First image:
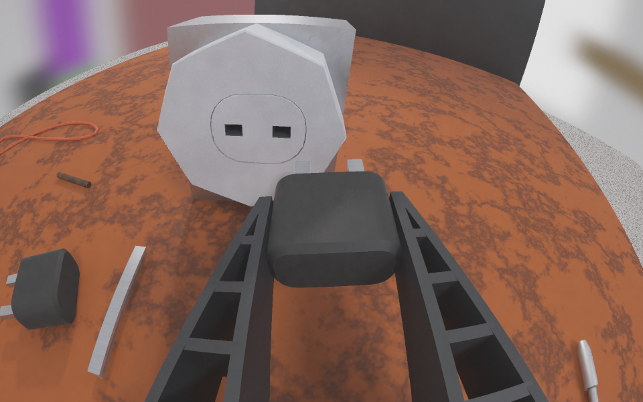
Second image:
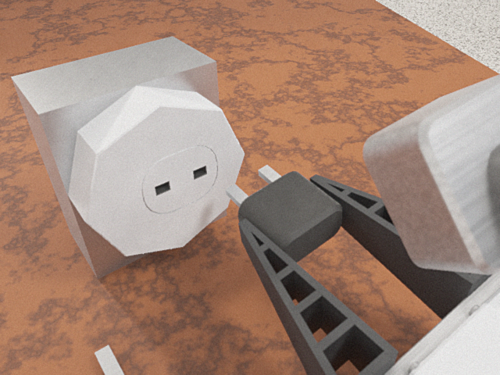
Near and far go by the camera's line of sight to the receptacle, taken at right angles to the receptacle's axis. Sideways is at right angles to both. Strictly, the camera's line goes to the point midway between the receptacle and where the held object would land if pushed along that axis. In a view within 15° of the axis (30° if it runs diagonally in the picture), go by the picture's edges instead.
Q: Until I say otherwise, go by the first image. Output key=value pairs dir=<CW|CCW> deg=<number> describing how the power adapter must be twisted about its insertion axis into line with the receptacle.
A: dir=CW deg=8
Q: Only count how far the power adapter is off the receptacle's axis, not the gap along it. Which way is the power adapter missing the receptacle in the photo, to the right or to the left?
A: It's missing it to the right.
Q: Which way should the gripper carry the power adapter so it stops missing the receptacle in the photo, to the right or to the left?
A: It should carry it to the left.
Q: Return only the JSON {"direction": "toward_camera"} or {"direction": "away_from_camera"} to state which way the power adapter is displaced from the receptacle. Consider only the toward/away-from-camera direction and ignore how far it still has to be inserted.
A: {"direction": "away_from_camera"}
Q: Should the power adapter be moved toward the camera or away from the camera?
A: toward the camera
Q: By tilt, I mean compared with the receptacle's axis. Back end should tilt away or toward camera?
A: toward
